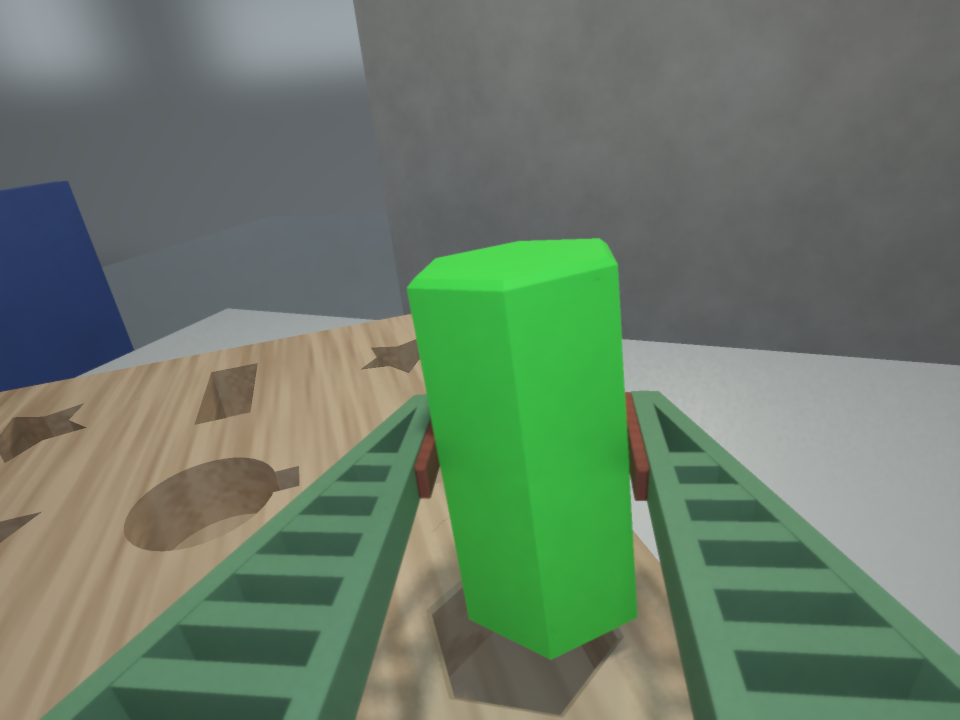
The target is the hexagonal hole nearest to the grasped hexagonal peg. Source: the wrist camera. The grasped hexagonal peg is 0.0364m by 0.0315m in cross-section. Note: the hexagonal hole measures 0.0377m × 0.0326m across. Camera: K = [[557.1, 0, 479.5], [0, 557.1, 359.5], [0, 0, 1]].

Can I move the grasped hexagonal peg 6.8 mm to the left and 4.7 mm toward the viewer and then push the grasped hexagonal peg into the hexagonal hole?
Not yet. Tilt the grasped hexagonal peg's back end 2.9 deg to the right and 5.2 deg toward the viewer, pivoting on its leading end. Twist it 23.7 deg anticlockwise, as seen from its back end. Then make that move, and slide it straight in.
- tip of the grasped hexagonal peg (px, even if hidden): (552, 588)
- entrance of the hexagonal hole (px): (520, 623)
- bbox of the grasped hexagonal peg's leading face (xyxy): [477, 537, 629, 653]
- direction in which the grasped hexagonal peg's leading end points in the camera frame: [0.14, 0.93, 0.34]
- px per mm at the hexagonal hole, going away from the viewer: 4.3
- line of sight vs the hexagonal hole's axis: 39.4 deg
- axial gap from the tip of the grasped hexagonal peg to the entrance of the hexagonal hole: 4.1 mm
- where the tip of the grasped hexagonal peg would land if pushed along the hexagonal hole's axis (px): (552, 602)
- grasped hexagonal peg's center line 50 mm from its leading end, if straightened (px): (540, 368)
